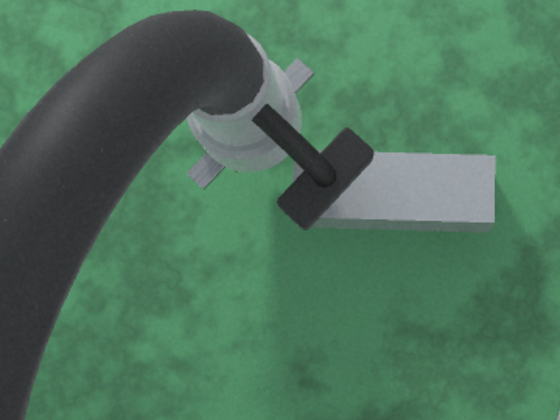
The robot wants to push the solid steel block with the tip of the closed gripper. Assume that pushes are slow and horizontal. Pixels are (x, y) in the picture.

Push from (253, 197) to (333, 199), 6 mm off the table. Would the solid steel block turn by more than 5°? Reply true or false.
false
